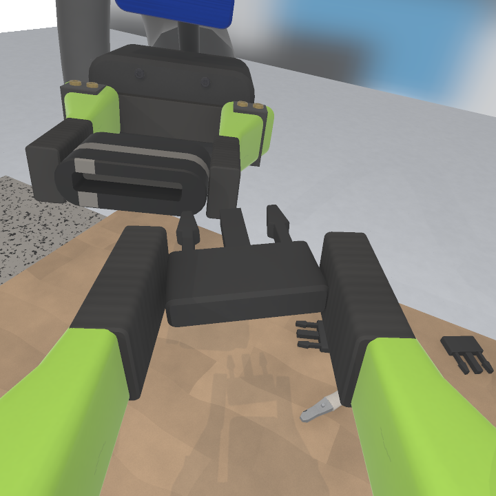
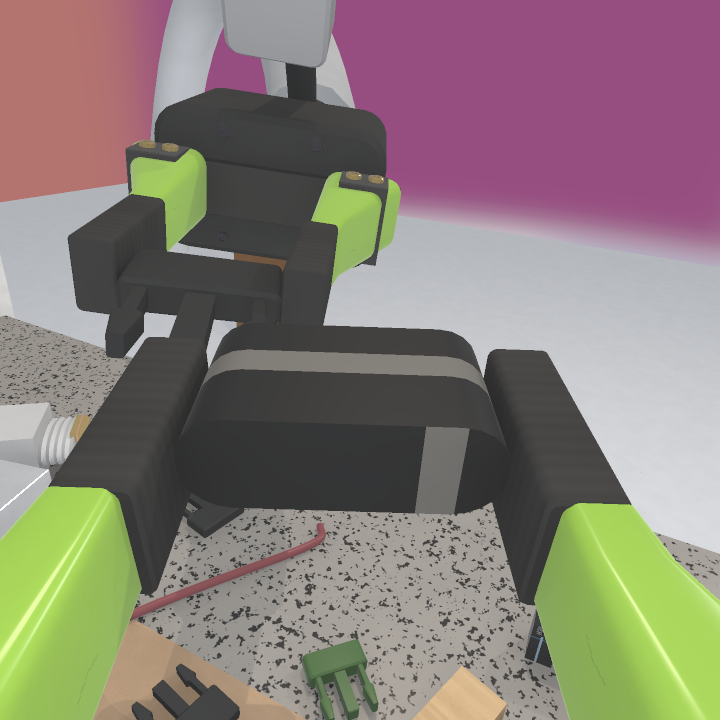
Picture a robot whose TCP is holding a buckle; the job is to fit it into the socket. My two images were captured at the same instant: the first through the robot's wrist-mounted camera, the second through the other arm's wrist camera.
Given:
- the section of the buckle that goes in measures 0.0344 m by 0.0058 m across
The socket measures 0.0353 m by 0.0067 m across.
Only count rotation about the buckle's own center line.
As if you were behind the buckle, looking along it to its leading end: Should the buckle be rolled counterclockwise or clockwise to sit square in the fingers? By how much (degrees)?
Clockwise, 2°
